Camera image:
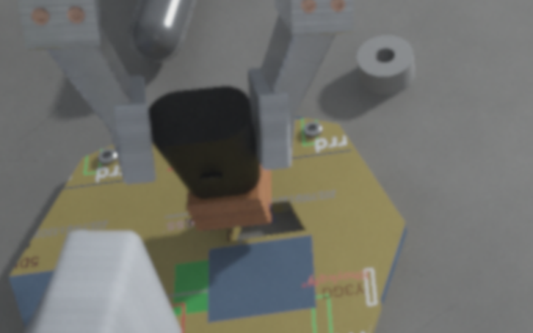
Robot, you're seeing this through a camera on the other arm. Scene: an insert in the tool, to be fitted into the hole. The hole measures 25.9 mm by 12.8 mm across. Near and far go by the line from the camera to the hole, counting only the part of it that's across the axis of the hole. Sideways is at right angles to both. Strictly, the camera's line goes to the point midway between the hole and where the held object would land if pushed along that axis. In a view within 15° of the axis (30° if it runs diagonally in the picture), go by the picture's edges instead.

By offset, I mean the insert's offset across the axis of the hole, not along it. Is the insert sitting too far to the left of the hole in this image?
Yes
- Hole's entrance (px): (265, 219)
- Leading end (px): (239, 211)
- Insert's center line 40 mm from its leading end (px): (206, 136)
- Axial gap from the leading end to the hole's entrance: 5 mm
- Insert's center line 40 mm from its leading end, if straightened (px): (206, 136)
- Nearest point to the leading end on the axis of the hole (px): (262, 210)
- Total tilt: 0.0 deg
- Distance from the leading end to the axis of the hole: 8 mm
